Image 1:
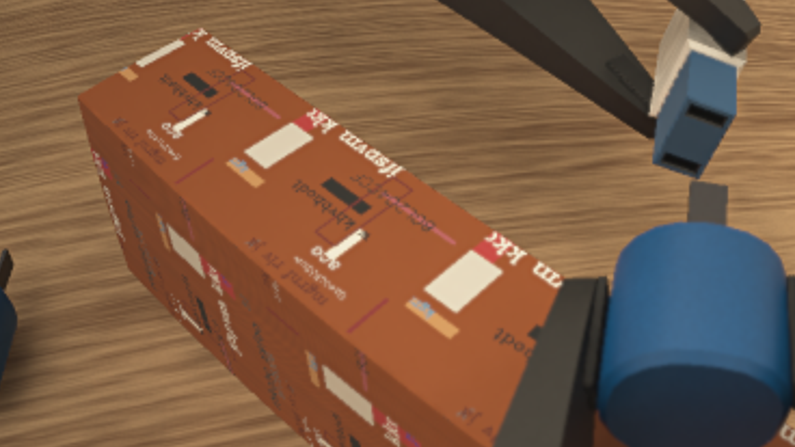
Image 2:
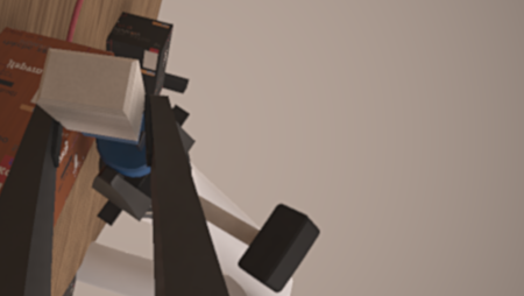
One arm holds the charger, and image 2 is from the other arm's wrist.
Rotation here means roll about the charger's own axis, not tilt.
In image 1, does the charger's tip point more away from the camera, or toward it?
Away

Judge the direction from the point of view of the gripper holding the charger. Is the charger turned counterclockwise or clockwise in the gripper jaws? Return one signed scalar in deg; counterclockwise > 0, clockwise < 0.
-12

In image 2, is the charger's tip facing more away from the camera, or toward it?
Toward
